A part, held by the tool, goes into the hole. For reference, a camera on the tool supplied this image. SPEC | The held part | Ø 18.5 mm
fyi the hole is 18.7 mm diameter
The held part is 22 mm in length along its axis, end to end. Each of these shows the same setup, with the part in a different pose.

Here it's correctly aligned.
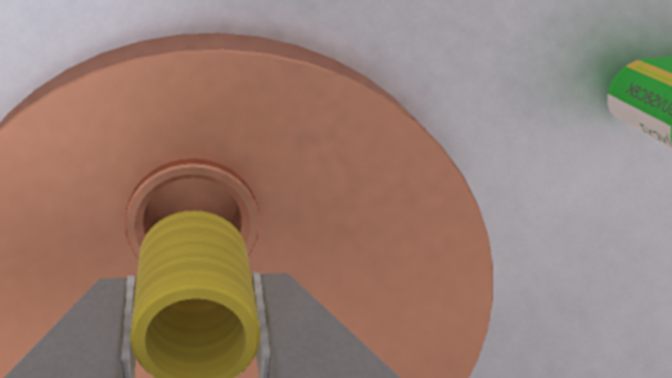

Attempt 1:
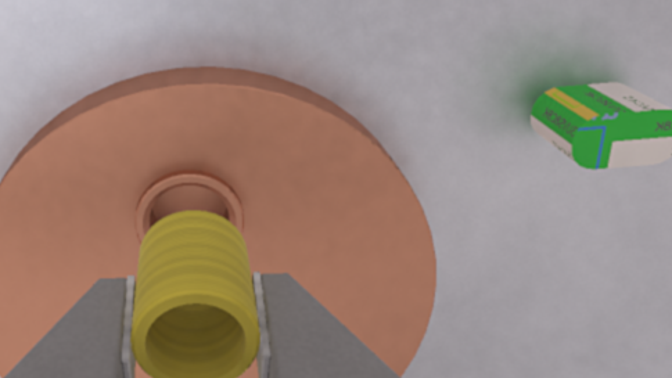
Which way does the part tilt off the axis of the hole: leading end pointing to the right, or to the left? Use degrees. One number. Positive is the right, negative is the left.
0
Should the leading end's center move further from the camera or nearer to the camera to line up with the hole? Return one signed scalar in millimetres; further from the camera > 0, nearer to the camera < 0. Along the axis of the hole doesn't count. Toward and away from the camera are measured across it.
15
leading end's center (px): (193, 257)
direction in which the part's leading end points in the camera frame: [-0.02, -0.43, 0.90]
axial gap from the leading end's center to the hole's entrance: 37 mm

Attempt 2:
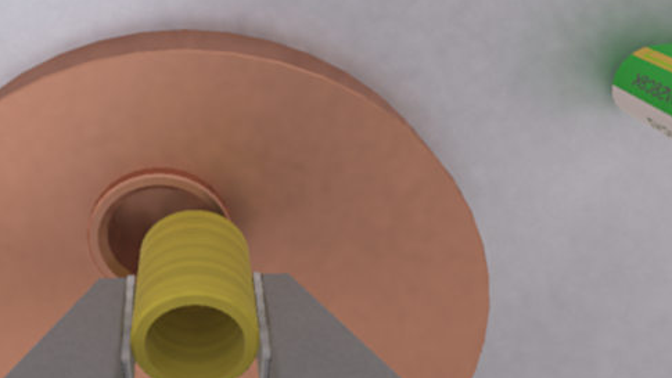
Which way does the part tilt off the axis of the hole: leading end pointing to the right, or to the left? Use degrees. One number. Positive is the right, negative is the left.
0
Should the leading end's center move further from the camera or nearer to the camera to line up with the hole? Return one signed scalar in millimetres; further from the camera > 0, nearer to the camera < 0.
-2
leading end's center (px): (194, 256)
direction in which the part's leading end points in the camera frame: [-0.01, -0.44, 0.90]
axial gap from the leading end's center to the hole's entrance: 3 mm

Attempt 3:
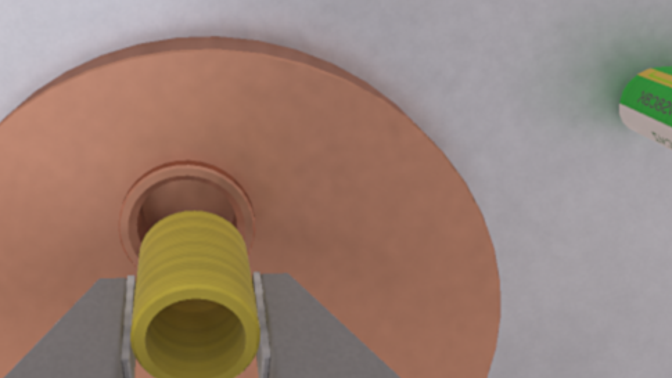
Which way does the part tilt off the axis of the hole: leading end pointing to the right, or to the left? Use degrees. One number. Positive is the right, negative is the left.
-3
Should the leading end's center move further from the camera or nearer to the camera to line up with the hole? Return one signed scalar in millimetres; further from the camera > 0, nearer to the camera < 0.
-1
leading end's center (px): (193, 258)
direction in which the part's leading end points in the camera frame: [-0.02, -0.40, 0.92]
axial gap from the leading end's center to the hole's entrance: 9 mm

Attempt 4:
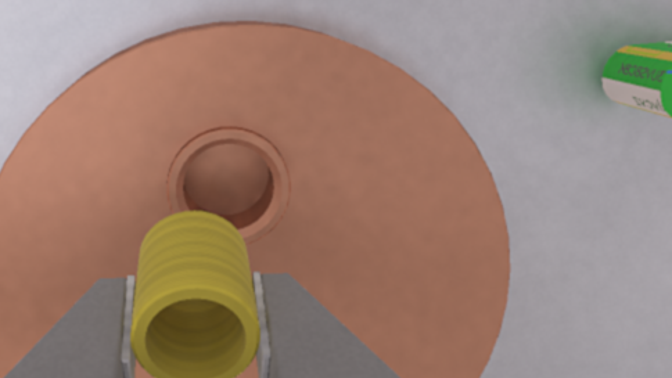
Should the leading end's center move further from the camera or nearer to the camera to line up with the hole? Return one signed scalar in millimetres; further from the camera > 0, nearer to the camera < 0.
-4
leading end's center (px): (193, 258)
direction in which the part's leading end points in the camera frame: [-0.02, -0.40, 0.92]
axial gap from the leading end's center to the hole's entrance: 23 mm

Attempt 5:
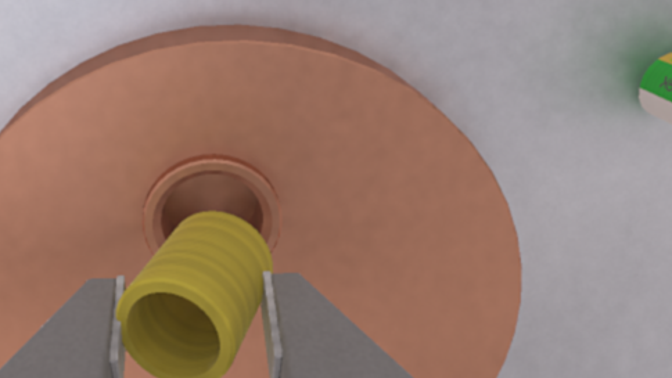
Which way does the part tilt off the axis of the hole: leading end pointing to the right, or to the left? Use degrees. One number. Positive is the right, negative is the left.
21
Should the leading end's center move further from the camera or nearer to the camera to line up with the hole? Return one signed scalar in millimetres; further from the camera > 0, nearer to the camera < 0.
-3
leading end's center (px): (220, 260)
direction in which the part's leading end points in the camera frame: [0.34, -0.36, 0.87]
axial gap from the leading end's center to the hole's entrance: 8 mm

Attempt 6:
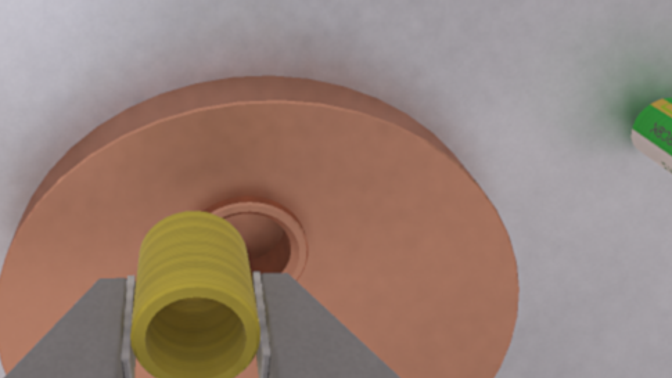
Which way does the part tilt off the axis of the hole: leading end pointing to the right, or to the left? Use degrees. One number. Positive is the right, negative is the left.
0
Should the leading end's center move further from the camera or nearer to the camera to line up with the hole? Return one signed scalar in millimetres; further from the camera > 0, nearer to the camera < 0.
13
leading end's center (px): (193, 259)
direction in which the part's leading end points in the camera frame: [-0.02, -0.39, 0.92]
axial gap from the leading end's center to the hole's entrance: 17 mm

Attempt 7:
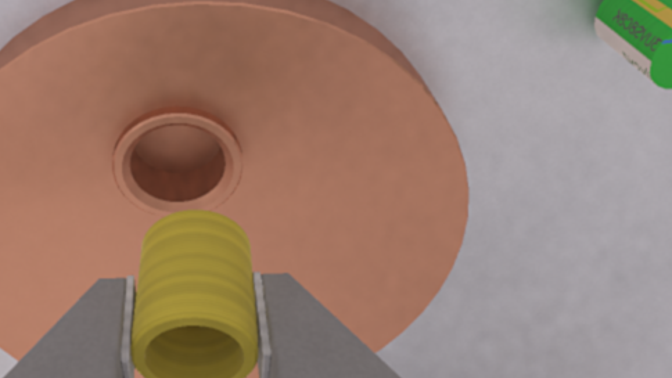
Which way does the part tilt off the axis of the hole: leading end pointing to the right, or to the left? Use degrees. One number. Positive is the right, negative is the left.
3
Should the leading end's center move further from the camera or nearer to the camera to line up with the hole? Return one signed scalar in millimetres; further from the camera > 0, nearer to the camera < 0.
-2
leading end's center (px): (196, 251)
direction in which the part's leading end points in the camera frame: [0.01, -0.60, 0.80]
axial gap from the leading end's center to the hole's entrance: 21 mm
